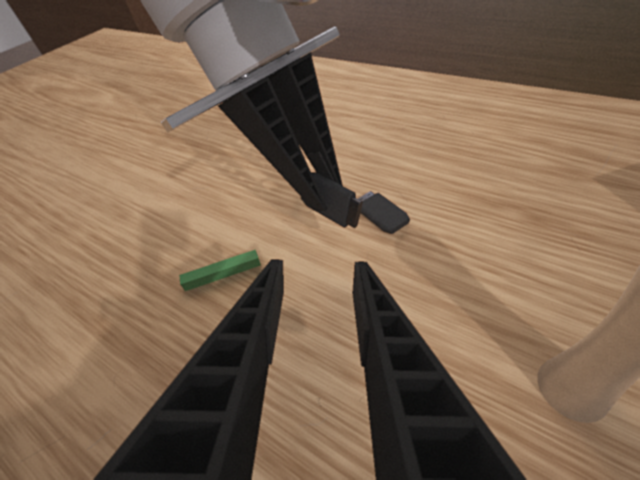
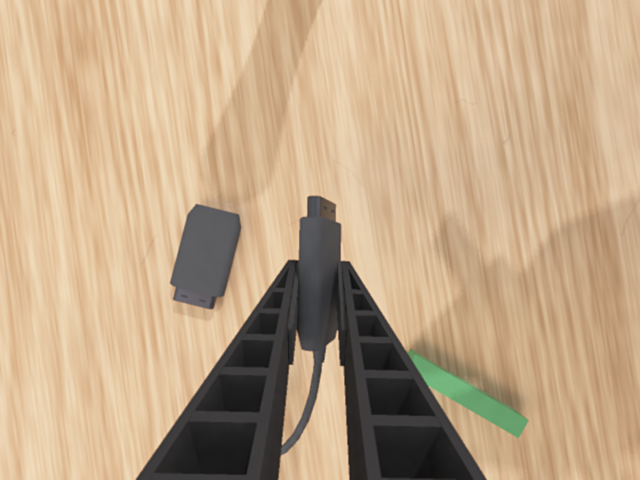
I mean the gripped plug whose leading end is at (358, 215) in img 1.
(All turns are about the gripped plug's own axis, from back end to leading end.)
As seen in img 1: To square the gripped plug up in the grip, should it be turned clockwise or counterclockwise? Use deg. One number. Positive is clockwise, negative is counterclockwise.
-19
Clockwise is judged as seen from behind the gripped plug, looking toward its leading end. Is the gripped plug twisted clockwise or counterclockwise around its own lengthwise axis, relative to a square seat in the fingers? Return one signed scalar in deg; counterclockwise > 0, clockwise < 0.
19
